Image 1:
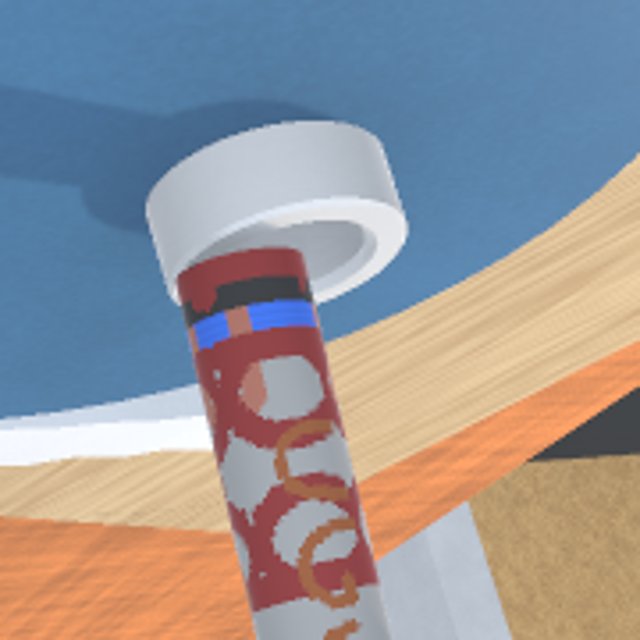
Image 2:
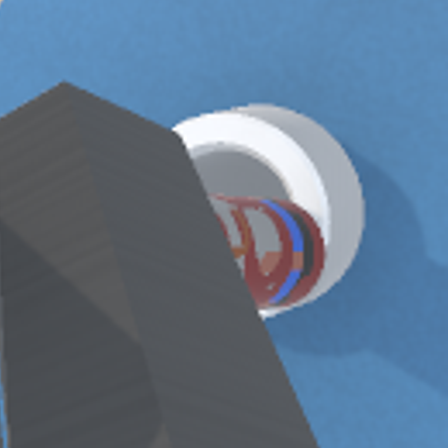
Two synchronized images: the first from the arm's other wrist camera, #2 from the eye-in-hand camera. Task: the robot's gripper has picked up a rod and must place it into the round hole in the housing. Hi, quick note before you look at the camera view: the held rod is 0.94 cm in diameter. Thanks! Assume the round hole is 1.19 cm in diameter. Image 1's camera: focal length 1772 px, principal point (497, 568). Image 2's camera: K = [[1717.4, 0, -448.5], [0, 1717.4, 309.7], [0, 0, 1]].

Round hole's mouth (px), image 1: (290, 265)
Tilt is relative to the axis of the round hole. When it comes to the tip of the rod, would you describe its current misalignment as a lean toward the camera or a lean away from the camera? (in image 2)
Away
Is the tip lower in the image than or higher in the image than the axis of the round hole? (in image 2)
Lower
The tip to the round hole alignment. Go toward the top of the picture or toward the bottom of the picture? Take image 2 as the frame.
Up
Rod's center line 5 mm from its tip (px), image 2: (241, 253)
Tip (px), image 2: (269, 253)
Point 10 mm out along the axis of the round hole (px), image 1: (328, 387)
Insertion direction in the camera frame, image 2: [0.75, -0.18, 0.64]
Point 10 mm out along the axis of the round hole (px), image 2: (161, 237)
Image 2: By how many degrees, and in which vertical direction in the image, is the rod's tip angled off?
9° down
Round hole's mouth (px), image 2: (222, 219)
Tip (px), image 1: (239, 269)
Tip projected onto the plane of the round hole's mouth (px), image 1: (236, 257)
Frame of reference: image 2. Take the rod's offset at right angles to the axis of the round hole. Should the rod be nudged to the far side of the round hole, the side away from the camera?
Yes
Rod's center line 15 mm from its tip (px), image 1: (286, 471)
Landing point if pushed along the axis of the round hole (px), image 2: (275, 252)
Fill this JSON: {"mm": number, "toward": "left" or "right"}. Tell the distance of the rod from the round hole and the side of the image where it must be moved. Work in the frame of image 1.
{"mm": 3.6, "toward": "right"}
